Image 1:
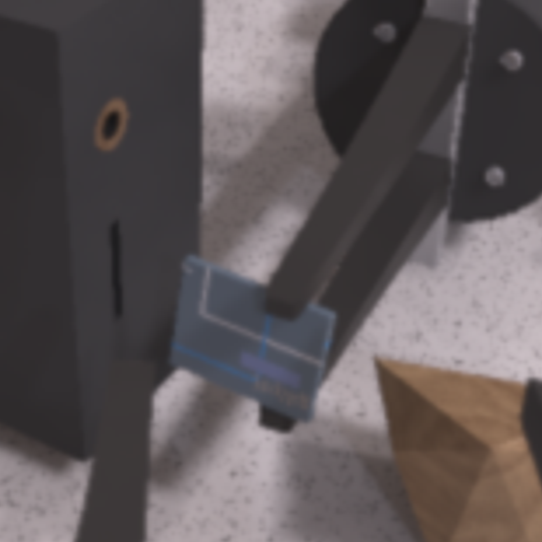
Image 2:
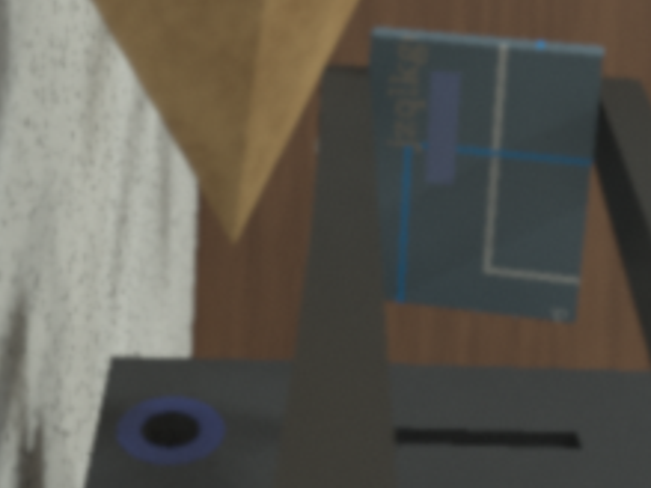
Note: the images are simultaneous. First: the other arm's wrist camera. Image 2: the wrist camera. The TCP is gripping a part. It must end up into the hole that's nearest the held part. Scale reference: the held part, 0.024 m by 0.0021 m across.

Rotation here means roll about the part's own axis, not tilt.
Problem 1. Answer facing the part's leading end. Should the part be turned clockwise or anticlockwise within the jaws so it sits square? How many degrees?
Clockwise, 11°

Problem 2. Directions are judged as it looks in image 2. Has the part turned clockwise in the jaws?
Yes
